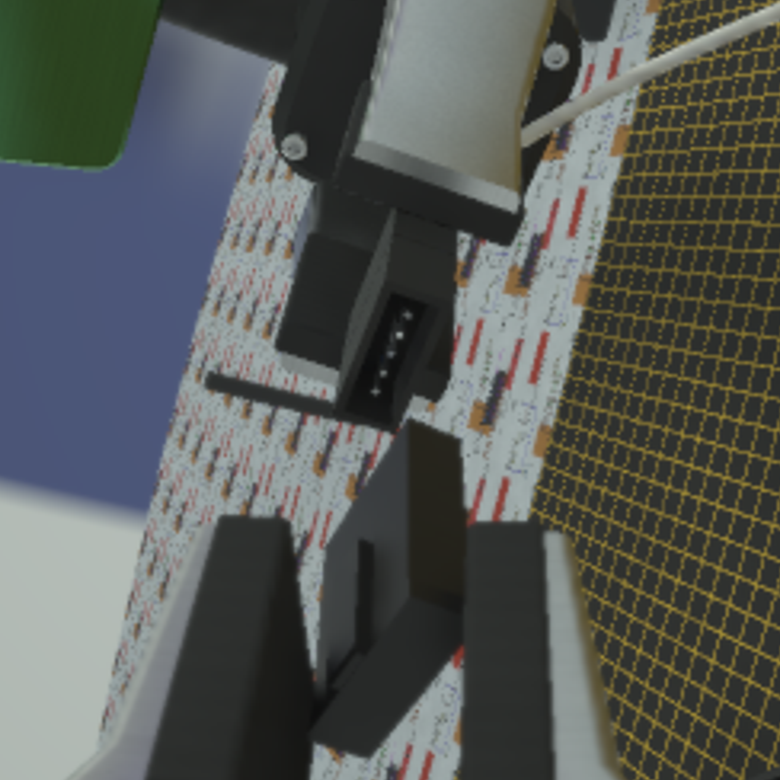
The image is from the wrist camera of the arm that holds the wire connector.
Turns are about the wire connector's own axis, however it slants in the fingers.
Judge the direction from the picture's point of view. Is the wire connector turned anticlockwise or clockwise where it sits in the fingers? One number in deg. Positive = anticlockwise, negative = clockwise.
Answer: -29.1

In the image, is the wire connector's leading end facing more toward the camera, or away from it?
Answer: away
